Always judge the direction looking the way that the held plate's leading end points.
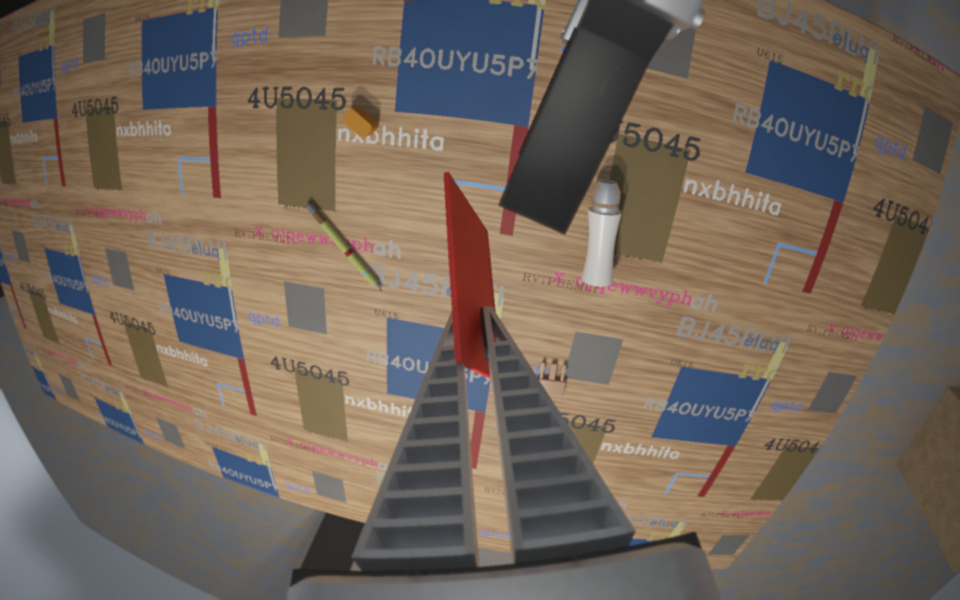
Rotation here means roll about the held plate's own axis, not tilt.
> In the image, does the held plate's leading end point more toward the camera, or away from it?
Away

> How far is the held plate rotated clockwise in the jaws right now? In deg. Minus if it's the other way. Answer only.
-16
